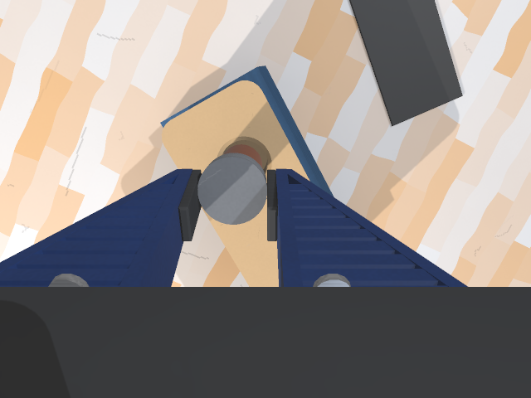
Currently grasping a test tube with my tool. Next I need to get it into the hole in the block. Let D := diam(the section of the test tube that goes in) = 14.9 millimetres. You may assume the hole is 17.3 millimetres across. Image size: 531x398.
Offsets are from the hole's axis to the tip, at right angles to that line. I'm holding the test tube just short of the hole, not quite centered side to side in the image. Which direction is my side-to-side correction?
Rightward.
